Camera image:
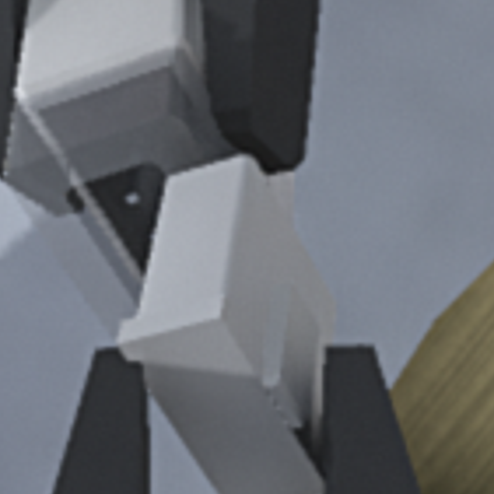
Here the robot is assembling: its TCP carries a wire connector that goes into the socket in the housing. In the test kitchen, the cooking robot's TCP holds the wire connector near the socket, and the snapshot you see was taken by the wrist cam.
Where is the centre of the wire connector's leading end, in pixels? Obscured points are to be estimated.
(254, 242)
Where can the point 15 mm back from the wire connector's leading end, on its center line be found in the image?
(230, 398)
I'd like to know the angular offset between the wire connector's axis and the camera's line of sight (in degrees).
43°
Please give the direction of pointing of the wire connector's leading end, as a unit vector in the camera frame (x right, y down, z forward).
[0.10, -0.59, 0.80]
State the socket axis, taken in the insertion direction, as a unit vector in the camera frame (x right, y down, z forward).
[-0.02, -0.61, 0.79]
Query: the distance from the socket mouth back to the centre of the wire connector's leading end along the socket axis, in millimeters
2.2 mm
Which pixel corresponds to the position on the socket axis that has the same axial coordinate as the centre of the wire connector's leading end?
(155, 273)
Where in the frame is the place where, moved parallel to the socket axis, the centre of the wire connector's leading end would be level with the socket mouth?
(253, 220)
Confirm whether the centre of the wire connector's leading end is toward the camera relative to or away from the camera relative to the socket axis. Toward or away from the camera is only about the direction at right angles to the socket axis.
toward
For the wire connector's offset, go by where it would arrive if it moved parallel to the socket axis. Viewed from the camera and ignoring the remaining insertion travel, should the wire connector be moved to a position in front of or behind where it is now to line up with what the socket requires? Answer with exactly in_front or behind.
behind
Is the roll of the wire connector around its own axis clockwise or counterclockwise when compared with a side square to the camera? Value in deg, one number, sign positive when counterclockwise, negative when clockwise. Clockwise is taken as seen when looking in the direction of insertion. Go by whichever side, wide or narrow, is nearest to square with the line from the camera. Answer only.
31
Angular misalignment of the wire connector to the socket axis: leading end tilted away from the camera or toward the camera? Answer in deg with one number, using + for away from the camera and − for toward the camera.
1
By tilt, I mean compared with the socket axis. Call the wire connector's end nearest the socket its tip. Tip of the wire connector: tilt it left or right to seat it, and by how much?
Left by 7°
